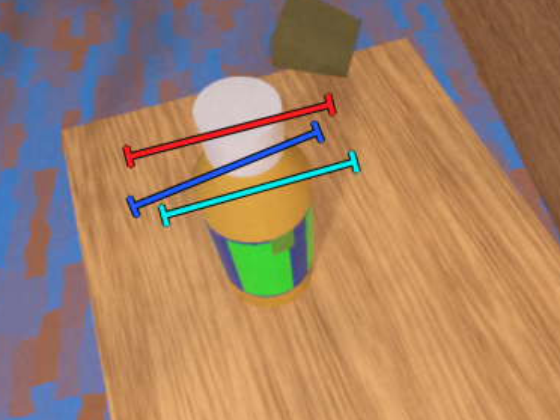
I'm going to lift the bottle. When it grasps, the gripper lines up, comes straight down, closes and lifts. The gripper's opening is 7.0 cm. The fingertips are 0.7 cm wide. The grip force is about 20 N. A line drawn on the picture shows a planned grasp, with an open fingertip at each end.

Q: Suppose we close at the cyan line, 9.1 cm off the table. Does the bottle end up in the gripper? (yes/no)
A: no
